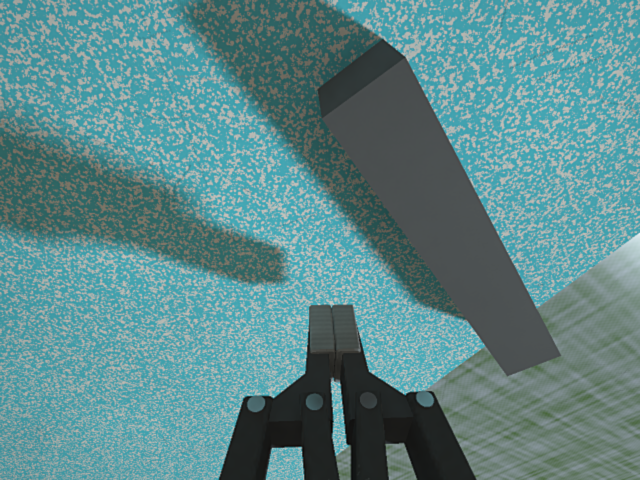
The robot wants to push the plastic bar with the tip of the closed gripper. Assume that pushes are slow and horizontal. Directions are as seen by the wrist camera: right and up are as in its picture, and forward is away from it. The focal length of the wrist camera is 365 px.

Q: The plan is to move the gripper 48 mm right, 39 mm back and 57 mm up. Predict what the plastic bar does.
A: It slides, and turns clockwise by about 35° (seen from above).
